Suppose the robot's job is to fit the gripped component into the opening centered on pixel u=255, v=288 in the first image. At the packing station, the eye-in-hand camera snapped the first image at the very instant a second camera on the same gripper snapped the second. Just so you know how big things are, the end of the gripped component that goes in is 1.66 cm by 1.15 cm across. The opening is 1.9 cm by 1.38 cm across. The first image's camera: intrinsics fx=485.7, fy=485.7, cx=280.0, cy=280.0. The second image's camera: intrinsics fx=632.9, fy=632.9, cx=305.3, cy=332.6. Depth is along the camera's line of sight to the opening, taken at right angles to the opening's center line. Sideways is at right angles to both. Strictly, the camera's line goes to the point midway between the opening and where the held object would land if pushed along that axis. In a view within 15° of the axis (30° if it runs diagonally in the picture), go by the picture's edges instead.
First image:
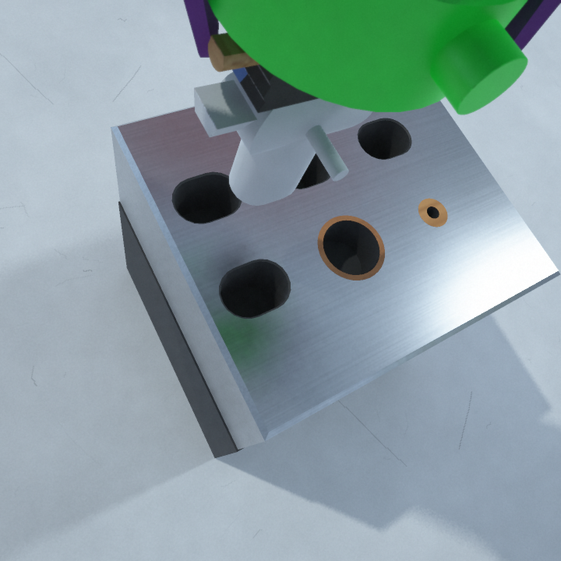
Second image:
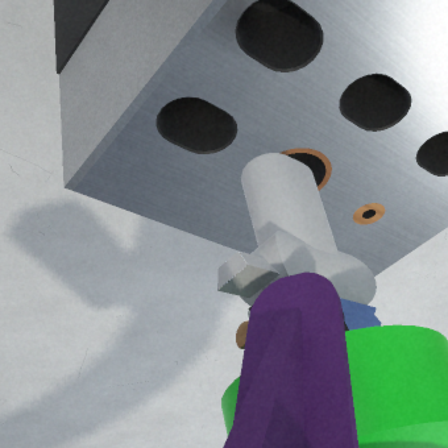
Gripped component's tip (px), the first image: (262, 181)
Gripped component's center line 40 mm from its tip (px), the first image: (327, 38)
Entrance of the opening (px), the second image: (197, 127)
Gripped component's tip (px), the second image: (276, 175)
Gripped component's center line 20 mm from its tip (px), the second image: (300, 255)
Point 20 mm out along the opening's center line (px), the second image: (209, 192)
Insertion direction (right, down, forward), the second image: [-0.20, -0.87, 0.45]
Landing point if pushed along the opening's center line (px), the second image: (256, 90)
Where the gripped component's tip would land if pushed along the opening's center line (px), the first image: (244, 232)
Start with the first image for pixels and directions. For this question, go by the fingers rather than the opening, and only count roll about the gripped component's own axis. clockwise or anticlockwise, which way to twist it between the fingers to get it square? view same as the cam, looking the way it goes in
clockwise
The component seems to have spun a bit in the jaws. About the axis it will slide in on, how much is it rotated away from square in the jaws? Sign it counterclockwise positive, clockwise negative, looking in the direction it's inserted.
29°
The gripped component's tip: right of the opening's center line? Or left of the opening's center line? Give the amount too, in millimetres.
Left, 8.9 mm
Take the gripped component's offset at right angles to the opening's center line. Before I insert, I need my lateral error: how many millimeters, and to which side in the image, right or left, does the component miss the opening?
8.9 mm, left
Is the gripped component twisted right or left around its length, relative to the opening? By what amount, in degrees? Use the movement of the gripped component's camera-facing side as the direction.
Right, 1°
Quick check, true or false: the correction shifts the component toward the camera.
True
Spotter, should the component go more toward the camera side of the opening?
Yes
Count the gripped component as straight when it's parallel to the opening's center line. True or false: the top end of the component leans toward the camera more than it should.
False
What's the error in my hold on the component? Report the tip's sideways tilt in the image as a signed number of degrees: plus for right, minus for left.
-2°
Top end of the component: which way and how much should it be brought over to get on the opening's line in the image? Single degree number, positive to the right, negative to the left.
-2°
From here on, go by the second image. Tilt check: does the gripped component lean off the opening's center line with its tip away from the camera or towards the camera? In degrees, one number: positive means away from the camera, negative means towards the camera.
-2
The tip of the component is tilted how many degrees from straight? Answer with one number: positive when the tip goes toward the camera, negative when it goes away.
+2°
